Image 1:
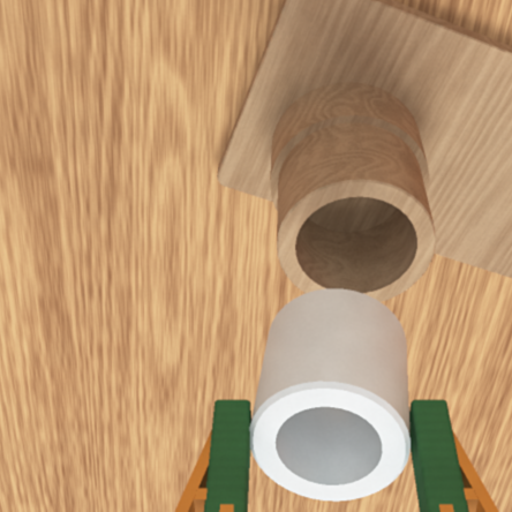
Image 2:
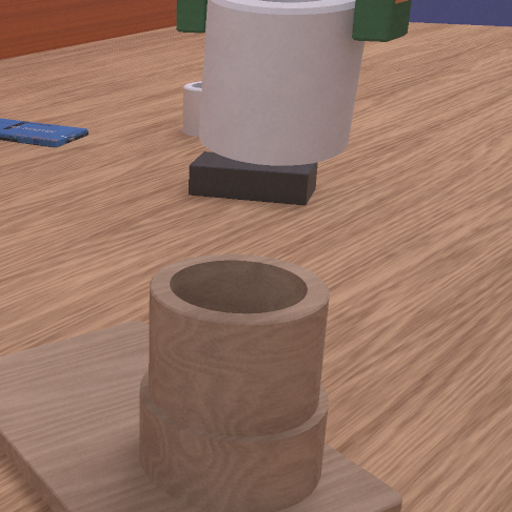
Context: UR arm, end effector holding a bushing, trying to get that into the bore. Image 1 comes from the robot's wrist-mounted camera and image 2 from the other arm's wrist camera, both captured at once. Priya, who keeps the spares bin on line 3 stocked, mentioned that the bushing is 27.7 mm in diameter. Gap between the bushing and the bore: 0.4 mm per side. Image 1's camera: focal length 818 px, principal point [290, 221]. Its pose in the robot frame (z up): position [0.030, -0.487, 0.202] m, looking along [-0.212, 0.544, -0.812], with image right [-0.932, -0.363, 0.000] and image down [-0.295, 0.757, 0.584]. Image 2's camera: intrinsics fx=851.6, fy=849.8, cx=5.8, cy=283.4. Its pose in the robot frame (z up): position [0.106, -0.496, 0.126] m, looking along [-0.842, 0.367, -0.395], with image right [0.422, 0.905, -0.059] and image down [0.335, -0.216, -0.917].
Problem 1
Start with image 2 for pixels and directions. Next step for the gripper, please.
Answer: Swing the bushing's rear end 2 deg left and 8 deg to the far side, pivoting on its leading end. Shift the bushing 0.0051 m left and 0.0035 m to the far side. Then guide it straight in.
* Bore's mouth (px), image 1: [356, 247]
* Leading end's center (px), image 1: [336, 346]
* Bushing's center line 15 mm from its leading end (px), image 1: [332, 397]
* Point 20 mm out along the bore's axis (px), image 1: [362, 304]
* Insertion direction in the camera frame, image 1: [0.00, -0.58, 0.81]
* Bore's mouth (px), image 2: [237, 285]
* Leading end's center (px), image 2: [272, 136]
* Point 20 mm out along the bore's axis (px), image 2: [242, 195]
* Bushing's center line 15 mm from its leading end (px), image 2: [280, 60]
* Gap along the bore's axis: 0.0332 m
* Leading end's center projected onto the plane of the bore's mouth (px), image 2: [261, 293]
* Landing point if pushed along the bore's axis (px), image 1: [330, 245]
